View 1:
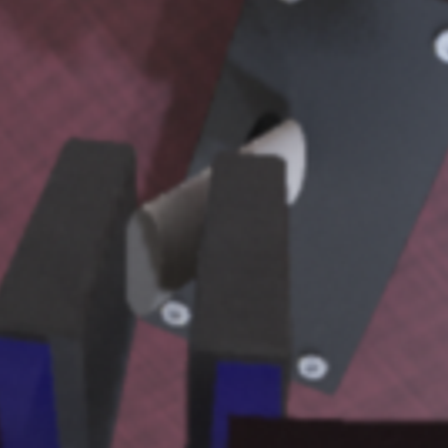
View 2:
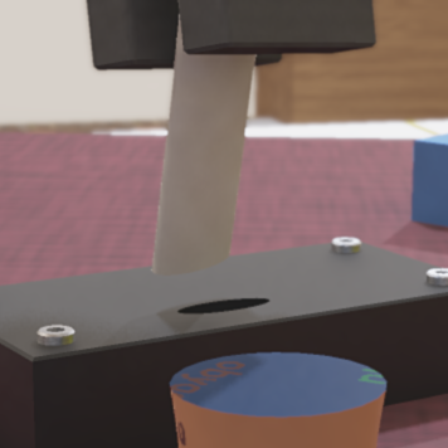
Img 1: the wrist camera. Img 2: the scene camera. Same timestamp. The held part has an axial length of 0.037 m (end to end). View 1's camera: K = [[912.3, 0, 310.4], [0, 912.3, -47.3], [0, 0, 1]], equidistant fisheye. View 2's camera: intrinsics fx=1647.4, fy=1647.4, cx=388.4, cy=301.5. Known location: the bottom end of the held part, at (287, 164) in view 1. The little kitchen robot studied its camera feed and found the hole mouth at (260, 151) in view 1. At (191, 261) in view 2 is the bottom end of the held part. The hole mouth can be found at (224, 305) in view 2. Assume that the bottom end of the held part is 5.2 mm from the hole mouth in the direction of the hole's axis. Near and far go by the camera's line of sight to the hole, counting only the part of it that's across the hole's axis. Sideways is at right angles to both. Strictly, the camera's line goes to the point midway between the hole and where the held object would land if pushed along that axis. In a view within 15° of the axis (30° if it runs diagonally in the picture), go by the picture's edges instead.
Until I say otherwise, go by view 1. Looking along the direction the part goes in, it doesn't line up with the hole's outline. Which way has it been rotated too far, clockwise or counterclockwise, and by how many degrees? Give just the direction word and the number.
counterclockwise 14
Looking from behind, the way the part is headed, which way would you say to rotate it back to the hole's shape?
Clockwise.
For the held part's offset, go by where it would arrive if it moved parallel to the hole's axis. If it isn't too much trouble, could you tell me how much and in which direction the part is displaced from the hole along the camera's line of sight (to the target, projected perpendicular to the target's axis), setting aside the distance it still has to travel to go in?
2.7 mm toward the camera
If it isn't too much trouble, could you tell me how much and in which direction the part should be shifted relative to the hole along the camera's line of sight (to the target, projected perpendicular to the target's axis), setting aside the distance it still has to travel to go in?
2.7 mm away from the camera
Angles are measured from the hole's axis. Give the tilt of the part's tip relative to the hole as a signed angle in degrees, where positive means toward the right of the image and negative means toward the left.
+14°
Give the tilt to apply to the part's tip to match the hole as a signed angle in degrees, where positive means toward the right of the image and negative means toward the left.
-14°
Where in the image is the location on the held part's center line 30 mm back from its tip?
(177, 239)
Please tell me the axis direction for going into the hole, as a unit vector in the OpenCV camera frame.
[0.16, -0.18, 0.97]
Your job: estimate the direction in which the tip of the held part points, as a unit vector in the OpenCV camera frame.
[0.39, -0.08, 0.92]
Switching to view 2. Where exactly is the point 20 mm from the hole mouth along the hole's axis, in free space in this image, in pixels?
(224, 153)
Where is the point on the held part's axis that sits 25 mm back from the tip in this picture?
(213, 81)
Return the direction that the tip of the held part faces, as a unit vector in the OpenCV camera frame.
[-0.16, 0.88, 0.44]
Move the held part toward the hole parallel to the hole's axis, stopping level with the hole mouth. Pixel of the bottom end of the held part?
(191, 300)
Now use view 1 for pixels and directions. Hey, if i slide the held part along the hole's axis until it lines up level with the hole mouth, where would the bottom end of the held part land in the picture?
(294, 150)
